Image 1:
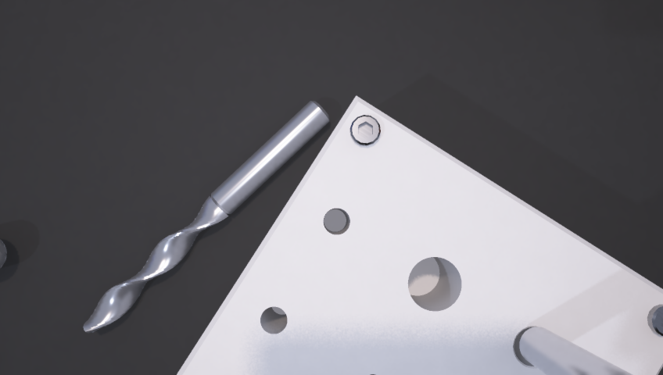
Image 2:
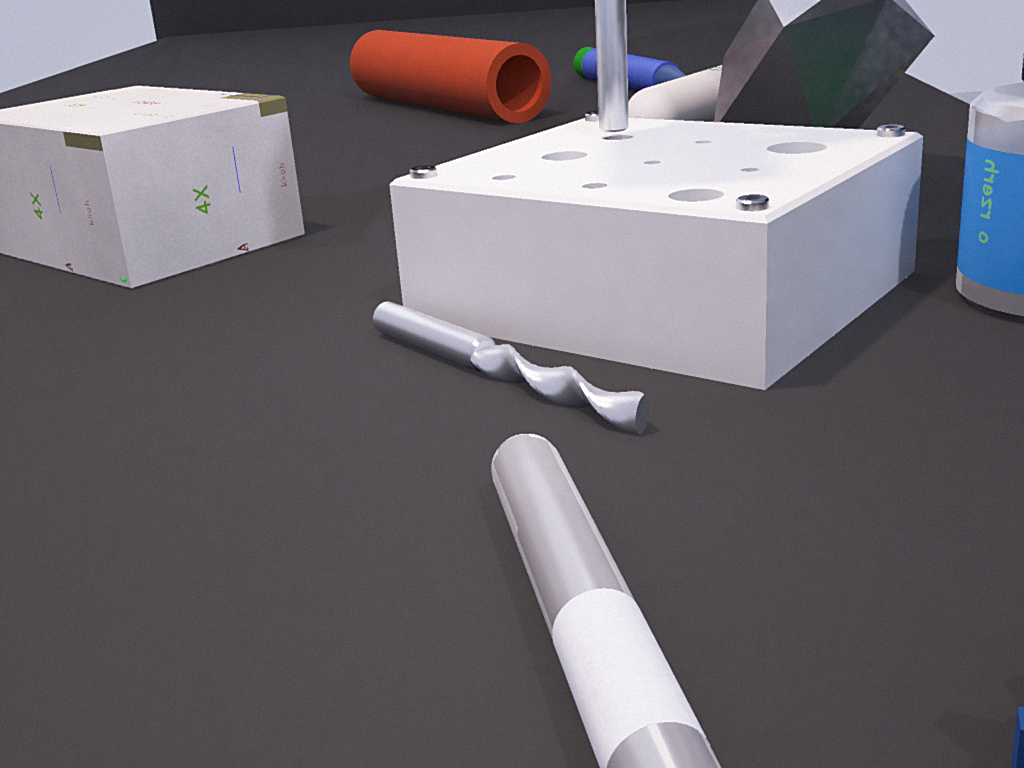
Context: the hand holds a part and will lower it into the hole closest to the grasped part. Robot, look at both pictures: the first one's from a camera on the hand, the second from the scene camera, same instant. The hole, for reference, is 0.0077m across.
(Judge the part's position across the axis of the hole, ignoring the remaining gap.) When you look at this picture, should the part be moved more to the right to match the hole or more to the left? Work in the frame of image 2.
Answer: right
